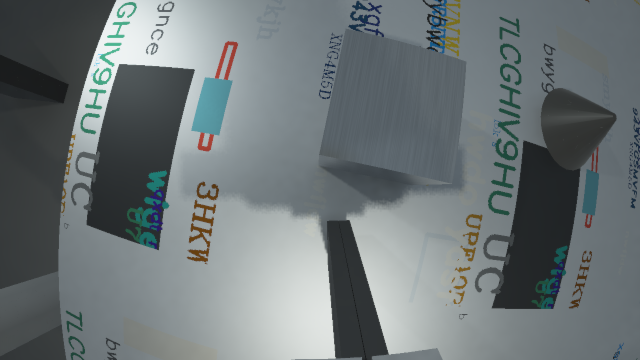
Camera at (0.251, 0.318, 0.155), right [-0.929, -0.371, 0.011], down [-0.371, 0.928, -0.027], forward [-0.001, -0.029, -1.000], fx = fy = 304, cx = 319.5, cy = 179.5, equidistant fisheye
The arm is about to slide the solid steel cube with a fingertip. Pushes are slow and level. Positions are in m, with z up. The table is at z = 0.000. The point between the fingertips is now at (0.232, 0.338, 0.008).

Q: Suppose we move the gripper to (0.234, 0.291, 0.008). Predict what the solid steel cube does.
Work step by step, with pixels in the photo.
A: The push goes from (338, 241) to (369, 149).
In the photo, it goes mostly up.
The center of mass is at (385, 117). Projected to the push's height, it's at (378, 125).
The push's line passes through the center of mass.
Pushing up, through the center of mass, slides it with almost no turn.
Answer: It slides along with almost no turn.
